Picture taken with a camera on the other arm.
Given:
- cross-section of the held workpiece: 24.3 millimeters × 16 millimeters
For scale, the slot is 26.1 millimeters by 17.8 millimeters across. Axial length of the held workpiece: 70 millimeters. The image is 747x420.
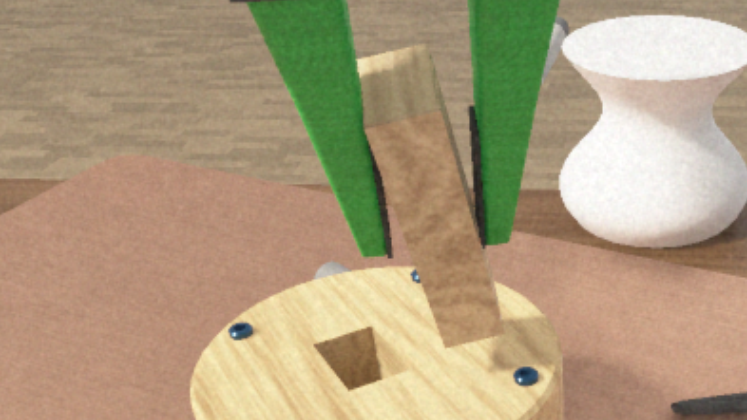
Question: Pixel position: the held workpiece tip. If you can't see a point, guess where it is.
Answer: [469, 309]
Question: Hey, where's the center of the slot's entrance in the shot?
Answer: [360, 357]
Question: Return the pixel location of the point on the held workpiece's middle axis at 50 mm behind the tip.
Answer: [420, 158]
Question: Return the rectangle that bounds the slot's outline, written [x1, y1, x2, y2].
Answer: [312, 325, 410, 391]
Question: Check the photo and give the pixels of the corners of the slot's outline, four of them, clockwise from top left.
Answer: [312, 344], [371, 325], [410, 369], [348, 391]
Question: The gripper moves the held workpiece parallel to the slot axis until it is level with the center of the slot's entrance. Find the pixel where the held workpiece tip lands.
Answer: [473, 354]
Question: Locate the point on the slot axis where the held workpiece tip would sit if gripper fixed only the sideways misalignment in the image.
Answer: [352, 311]
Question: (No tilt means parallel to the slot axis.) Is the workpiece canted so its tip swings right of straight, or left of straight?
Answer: Right
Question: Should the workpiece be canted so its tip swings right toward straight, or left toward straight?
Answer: Left
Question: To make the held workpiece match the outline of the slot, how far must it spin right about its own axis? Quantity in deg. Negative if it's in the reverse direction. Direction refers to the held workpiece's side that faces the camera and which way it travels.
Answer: 22
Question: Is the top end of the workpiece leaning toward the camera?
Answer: Yes
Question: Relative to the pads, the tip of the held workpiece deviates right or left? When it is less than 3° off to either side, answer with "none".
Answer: right
